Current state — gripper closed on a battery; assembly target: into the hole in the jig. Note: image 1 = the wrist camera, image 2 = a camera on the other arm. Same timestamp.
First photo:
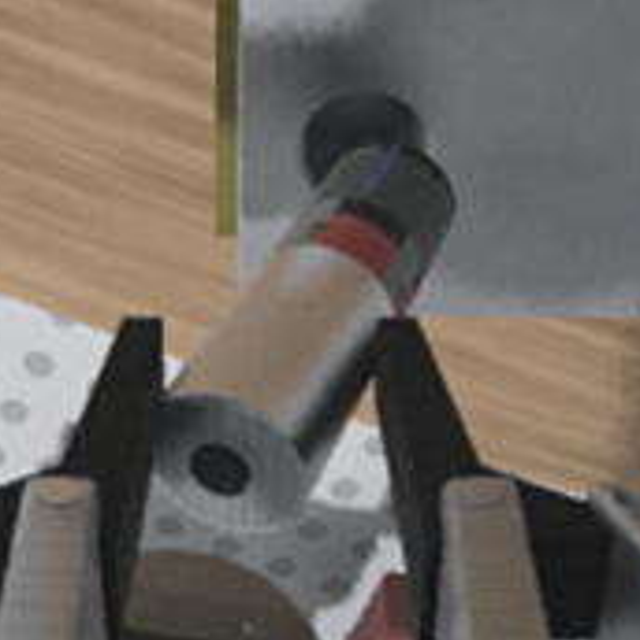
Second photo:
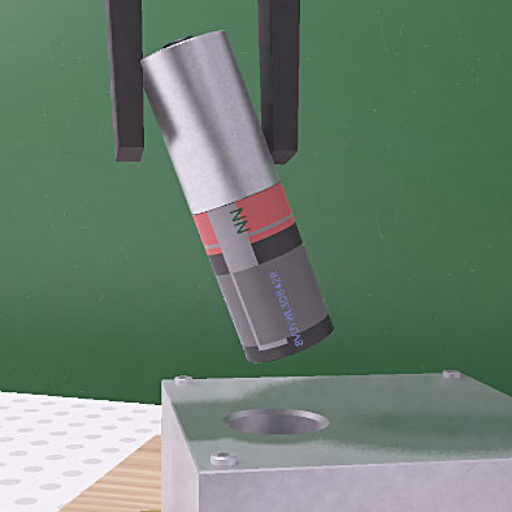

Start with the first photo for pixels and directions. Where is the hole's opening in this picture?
(365, 149)
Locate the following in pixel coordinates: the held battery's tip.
(393, 197)
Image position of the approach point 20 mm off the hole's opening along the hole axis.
(374, 204)
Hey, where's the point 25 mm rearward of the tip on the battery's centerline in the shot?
(345, 274)
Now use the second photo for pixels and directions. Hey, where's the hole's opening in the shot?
(276, 420)
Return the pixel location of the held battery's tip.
(290, 344)
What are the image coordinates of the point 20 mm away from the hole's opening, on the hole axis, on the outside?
(277, 334)
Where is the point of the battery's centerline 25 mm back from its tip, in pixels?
(252, 242)
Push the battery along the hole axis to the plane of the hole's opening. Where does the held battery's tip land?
(289, 420)
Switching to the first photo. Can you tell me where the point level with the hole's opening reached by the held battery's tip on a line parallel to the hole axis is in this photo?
(383, 150)
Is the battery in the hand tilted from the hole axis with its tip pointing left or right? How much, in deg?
20.9 degrees right
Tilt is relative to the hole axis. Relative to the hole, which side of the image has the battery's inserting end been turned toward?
Right
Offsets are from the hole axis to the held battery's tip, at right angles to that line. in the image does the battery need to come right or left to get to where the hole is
left
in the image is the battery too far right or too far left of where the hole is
too far right
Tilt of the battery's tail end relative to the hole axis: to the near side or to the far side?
near side
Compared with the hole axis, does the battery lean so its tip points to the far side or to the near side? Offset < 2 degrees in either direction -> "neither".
far side
